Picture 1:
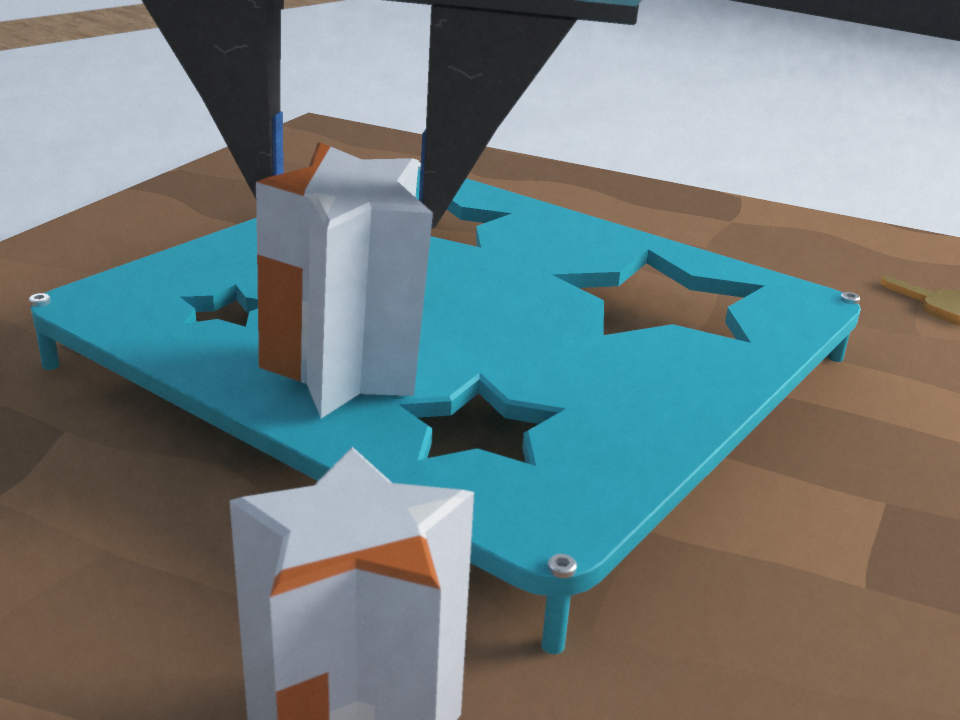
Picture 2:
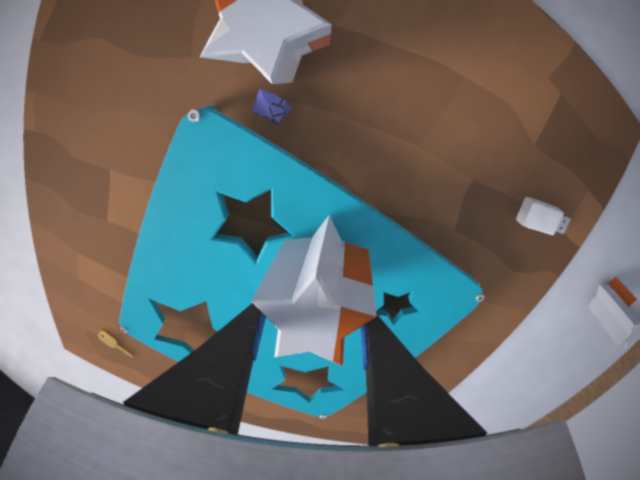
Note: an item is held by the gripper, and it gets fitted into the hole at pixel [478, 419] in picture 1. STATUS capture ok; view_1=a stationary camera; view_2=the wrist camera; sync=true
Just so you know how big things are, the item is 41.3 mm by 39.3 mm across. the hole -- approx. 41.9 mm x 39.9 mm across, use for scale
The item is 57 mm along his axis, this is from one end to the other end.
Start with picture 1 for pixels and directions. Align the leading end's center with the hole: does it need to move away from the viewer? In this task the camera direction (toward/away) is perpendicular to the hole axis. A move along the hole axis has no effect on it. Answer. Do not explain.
No

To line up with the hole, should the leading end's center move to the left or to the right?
Right

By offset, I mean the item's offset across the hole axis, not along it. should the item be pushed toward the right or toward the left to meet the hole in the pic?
toward the right

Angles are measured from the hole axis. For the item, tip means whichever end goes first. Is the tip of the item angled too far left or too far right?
Too far left

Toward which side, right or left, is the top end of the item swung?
right

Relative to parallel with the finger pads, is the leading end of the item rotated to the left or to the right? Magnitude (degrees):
Left, 4°

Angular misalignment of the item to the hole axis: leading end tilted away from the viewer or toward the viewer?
Away
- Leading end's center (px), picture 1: (342, 369)
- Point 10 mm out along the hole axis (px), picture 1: (480, 385)
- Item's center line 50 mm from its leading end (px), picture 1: (350, 204)
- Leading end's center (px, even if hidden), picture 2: (325, 256)
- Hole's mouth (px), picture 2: (249, 225)
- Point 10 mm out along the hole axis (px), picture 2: (244, 235)
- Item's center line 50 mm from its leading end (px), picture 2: (313, 315)
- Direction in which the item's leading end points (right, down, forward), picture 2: [0.10, -0.37, 0.92]
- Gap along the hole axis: 3 mm
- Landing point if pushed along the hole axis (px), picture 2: (325, 252)
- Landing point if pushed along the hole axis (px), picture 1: (342, 378)
